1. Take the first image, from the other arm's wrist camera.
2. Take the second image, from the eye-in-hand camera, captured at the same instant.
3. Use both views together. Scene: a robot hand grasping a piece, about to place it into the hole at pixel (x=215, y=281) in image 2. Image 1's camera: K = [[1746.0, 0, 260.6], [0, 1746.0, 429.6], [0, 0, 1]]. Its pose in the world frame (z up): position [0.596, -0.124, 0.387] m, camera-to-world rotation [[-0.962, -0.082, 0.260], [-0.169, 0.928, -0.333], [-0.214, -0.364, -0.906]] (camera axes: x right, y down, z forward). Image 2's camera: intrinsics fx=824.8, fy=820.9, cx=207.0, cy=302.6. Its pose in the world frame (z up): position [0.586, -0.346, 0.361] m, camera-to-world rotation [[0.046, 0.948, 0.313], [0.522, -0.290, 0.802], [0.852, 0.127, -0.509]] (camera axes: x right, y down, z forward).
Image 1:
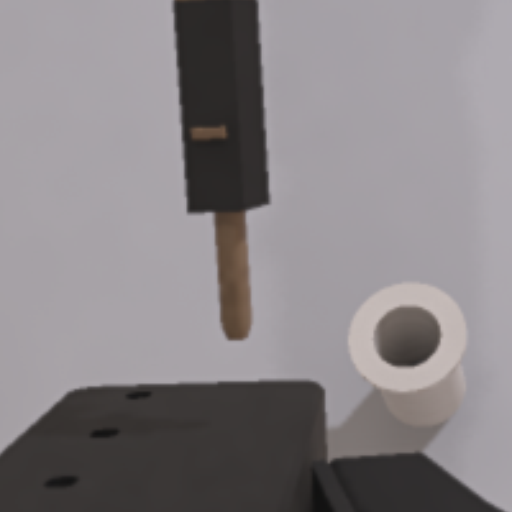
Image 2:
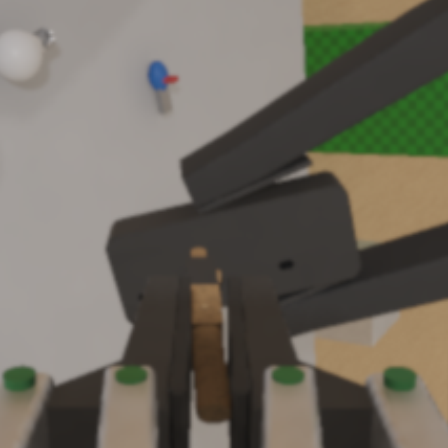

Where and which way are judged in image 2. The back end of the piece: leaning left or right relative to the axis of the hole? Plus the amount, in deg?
0.9 deg right

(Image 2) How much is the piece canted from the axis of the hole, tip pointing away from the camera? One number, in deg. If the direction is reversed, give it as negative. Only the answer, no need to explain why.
-0.6

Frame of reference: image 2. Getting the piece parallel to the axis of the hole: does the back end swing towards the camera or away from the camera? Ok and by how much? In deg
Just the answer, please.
0.6 deg towards

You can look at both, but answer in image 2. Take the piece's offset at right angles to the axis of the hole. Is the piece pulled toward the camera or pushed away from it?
pulled

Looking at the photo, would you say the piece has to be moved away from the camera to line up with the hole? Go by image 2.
Yes

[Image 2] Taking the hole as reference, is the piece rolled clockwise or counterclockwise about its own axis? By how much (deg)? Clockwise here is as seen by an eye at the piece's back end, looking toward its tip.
Unclear from this view: probably between 33.0 deg clockwise and 1.0 deg counterclockwise. A closer look or another angle would help.

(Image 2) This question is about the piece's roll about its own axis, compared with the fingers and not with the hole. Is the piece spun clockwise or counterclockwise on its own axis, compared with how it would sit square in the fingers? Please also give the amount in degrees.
Hard to tell from this view: probably between 20.0 deg clockwise and 15.0 deg counterclockwise. I'd look again from closer, or from another side.
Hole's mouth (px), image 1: x=104, y=433
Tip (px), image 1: x=237, y=338
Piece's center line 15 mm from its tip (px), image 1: x=226, y=162
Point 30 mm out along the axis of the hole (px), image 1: x=81, y=79
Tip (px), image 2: x=198, y=250
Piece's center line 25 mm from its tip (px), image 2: x=202, y=288
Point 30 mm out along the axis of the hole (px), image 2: x=220, y=328
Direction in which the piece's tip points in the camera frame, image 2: [-0.04, -0.39, 0.92]
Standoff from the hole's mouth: 7.6 mm
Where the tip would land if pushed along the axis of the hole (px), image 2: x=197, y=241
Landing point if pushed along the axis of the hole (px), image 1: x=242, y=425
